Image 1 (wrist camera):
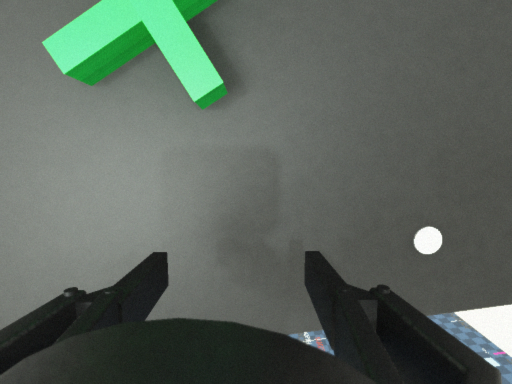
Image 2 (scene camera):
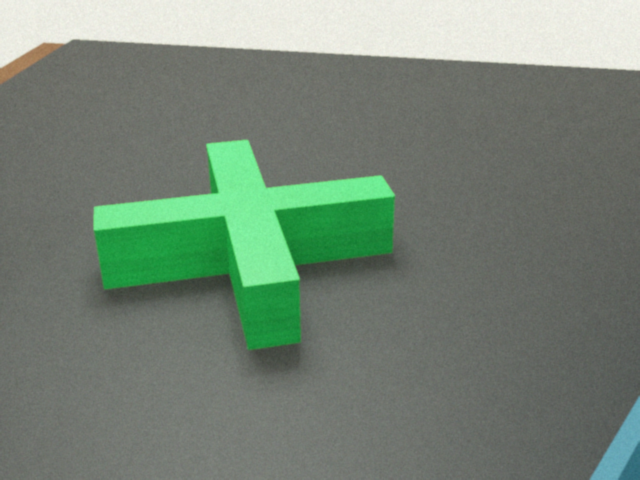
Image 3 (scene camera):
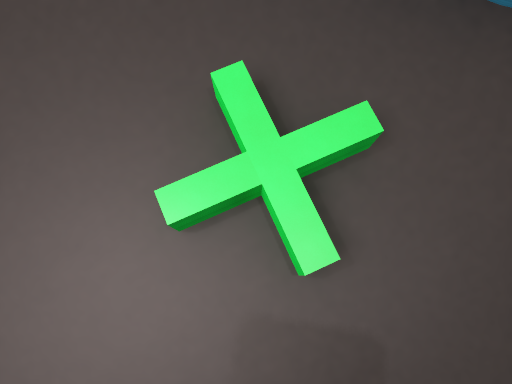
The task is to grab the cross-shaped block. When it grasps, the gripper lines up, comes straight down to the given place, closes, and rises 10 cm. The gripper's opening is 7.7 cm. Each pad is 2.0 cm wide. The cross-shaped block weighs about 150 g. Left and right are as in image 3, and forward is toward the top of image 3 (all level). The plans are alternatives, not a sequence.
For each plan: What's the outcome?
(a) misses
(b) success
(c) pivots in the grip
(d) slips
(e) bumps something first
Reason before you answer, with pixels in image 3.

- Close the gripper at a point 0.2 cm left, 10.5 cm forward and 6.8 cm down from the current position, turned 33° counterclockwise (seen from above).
Open fingertips: (259, 292) and (364, 241)
Their height above the table: -0.9 cm
Way in: a finger hits the table at (376, 253).
Answer: e

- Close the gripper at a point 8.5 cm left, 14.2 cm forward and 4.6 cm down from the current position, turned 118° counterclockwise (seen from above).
Open fingertips: (164, 149) and (201, 264)
Their height above the table: 1.2 cm
Way in: clear.
The fingers overlap it by 1.8 cm from their tips.
Width at the pads: 2.2 cm
Once gripped, the pads press on it head-on.
Weight: about 150 g
Center of mass: (270, 167), 6.1 cm horizontally from the middle of where it's gripped
The pads can hold that.
Answer: b

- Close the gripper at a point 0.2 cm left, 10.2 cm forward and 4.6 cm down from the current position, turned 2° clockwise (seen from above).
Open fingertips: (255, 258) and (384, 282)
Their height above the table: 1.2 cm
Way in: clear.
The fingers overlap it by 1.8 cm from their tips.
They meet a corner or a slope.
That's too steep for friction to hold.
Answer: d
